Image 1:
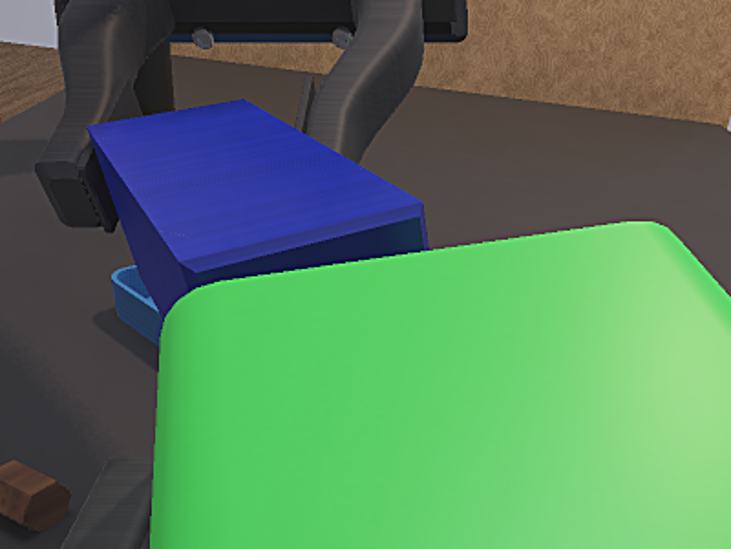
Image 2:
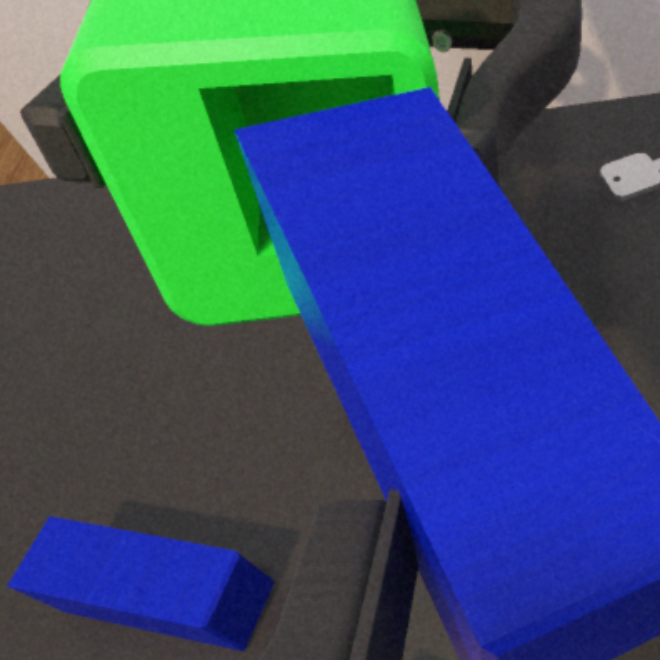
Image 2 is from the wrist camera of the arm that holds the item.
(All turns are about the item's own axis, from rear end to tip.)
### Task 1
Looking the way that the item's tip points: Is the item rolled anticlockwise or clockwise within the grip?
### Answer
clockwise
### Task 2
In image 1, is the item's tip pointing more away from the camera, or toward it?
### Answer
toward
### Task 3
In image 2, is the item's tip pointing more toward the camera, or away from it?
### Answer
away
